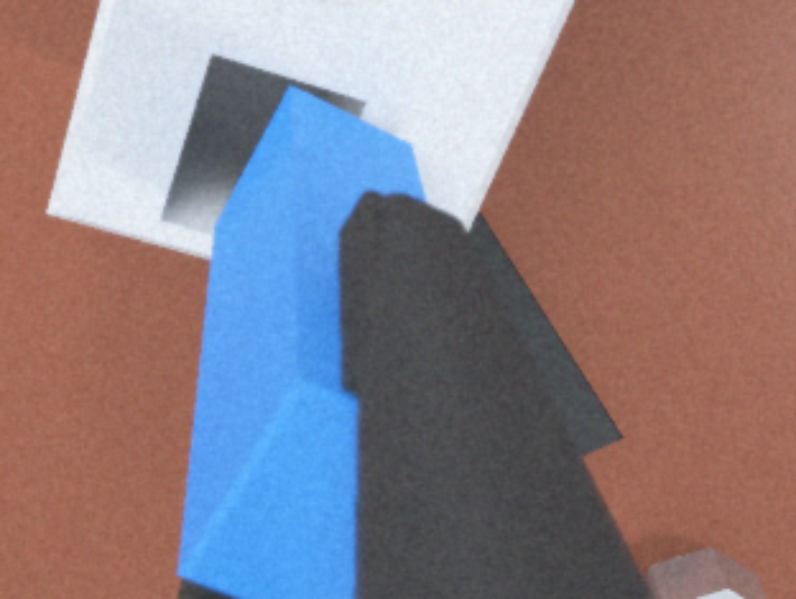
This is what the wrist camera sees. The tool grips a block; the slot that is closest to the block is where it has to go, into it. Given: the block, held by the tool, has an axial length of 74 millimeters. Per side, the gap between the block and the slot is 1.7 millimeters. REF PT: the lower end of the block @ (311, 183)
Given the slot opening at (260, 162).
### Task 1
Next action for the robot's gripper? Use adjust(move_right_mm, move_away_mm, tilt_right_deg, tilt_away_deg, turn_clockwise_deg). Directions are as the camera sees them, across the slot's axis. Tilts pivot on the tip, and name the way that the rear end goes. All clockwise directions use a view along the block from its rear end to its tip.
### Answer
adjust(-7.4, -2.2, -1, 3, -9)
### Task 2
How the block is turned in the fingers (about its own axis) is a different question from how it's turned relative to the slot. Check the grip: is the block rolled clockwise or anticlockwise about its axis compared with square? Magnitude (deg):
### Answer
0°
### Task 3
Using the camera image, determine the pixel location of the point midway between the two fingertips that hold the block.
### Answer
(328, 349)
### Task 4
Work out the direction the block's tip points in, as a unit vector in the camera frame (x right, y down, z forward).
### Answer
[-0.02, -0.46, 0.89]
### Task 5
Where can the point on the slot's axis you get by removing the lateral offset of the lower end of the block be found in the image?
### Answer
(259, 168)
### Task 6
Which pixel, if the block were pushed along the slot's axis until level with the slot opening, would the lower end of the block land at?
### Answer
(311, 177)
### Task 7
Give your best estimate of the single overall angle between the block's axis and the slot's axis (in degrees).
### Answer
3°
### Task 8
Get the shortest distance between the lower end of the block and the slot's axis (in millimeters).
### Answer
7.7 mm
